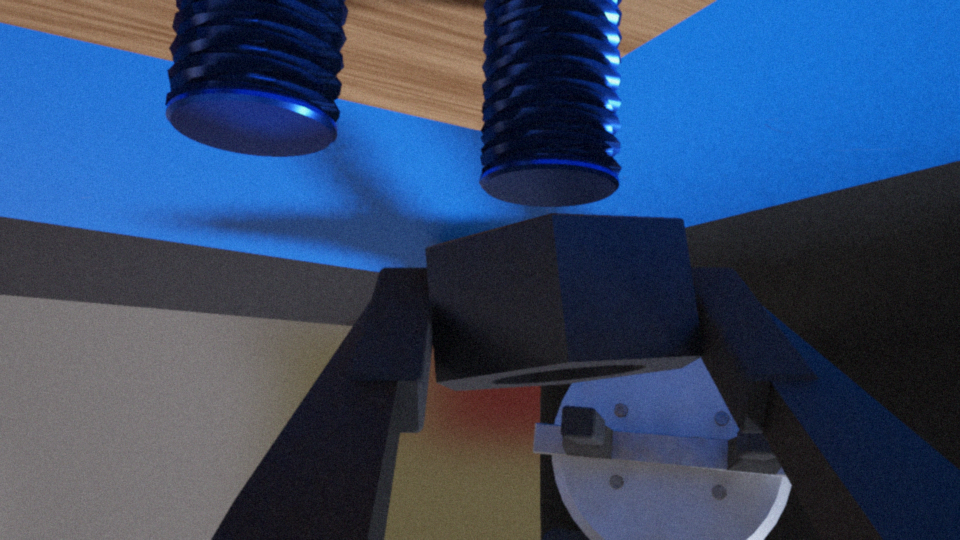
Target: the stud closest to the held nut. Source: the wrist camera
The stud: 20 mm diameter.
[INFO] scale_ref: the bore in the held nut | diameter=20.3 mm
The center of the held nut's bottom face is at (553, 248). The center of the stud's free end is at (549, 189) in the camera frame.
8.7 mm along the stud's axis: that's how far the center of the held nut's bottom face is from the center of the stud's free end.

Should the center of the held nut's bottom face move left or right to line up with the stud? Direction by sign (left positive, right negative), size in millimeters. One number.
1

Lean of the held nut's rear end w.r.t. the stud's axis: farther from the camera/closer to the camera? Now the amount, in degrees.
0°

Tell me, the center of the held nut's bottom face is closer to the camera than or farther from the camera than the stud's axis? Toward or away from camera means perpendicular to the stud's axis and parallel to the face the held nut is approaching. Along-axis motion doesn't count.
Closer

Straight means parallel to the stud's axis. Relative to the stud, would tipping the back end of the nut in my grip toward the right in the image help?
No

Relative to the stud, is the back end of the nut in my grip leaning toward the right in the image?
Yes
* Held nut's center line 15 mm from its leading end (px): (565, 359)
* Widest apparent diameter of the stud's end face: 131 px
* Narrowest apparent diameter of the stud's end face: 38 px
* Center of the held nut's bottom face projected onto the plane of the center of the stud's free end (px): (554, 186)
